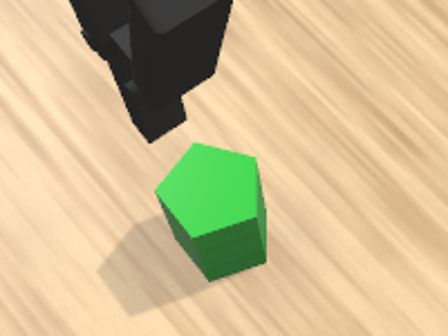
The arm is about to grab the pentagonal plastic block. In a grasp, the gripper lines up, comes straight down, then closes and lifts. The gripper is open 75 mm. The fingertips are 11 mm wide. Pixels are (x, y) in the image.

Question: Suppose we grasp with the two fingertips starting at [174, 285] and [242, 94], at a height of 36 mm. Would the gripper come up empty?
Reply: No.
